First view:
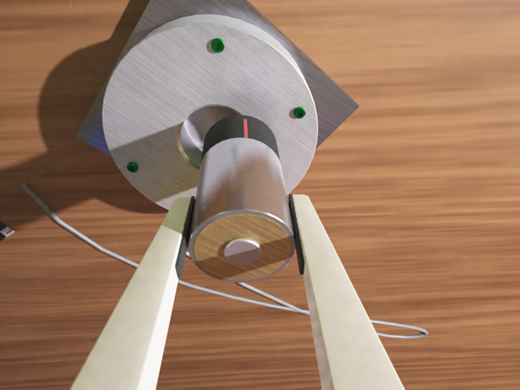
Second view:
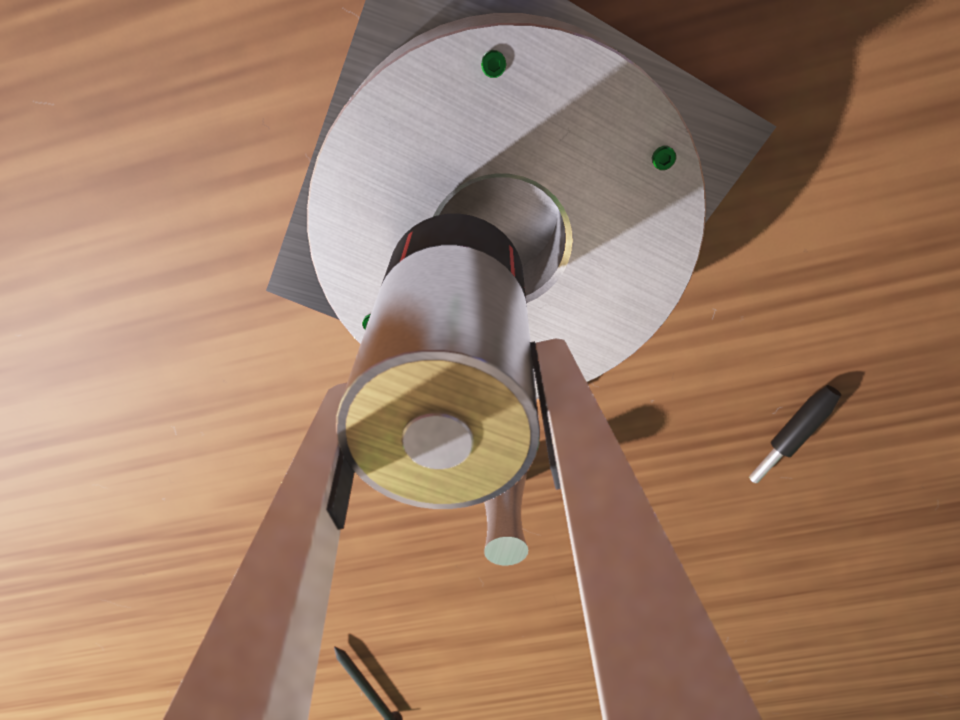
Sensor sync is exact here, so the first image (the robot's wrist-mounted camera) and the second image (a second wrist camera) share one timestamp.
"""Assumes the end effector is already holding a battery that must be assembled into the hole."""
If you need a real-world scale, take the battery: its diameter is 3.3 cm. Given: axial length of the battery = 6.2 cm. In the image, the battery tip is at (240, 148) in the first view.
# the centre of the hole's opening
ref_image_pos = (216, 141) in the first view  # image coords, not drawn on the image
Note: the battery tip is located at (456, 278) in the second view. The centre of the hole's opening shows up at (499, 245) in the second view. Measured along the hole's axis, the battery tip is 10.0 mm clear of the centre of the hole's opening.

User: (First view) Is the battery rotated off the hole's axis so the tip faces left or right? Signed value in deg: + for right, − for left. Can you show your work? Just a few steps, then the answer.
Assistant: Tip at (240, 148)
50 mm back along its center line: (242, 225)
If it were straight, that would be at (238, 221)
The difference has a component of 3.8 px right
At about 3.01 px/mm, that's 3.8 / 3.01 = 1.3 mm
Its back end leans asin(1.3 / 50) = 1° that way, so its tip points left
So: -1
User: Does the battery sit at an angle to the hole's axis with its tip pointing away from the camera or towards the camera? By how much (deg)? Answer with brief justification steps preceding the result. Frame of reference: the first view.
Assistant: Tip at (240, 148)
50 mm back along its center line: (242, 225)
If it were straight, that would be at (238, 221)
The difference has a component of 4.2 px away from the camera
At about 2.28 px/mm, that's 4.2 / 2.28 = 1.8 mm
Its back end leans asin(1.8 / 50) = 2° that way, so its tip points towards the camera
So: Towards, 2 degrees
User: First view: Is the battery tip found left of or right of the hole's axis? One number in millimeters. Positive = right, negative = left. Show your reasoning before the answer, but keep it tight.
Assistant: Tip at (240, 148), hole at (216, 141)
Gap along the axis ≈ 10.0 mm
Pushed straight in, it lands at (240, 138)
Its miss has a component of 24.1 px right
Scale that way ≈ 2.11 px/mm
Offset = 24.1 / 2.11 = 11.4 mm
So: +11.4
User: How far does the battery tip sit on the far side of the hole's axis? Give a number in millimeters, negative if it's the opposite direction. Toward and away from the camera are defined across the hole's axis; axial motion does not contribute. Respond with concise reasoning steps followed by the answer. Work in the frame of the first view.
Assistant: The first view: tip at (240, 148), hole at (216, 141)
The second view: tip at (456, 278), hole at (499, 245)
Let g be the gap along the axis, d the offset away from the first view's camera, and s the offset to the right in the first view
s ≈ 11.4 mm
In the first view it looks 1.2 mm out along the axis: 0.46 g + 0.88 d - 0.07 s = 1.2
In the second view it looks 6.7 mm out along the axis: 0.41 g - 0.91 d - 0.02 s = 6.7
Solving: g = 10.2 mm, d = -3.0 mm
So: -3.0
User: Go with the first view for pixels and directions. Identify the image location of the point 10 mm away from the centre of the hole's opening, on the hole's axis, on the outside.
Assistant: (214, 151)
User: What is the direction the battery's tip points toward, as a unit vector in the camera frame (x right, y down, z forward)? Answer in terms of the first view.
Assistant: [-0.06, -0.62, 0.78]
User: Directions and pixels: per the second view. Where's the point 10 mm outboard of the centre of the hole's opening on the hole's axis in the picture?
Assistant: (501, 262)
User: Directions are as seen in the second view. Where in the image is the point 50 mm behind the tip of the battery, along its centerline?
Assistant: (442, 398)
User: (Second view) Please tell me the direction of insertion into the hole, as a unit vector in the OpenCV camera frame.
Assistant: [-0.01, -0.56, 0.83]
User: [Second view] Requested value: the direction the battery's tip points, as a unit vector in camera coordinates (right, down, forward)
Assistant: [0.01, -0.54, 0.84]
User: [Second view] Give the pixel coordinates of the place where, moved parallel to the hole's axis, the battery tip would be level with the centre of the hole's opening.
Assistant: (456, 260)
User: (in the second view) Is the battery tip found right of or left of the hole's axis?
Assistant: Left
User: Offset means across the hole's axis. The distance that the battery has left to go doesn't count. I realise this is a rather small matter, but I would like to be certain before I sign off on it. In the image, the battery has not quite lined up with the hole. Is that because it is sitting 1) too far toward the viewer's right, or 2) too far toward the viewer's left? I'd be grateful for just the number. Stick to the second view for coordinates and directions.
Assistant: 2
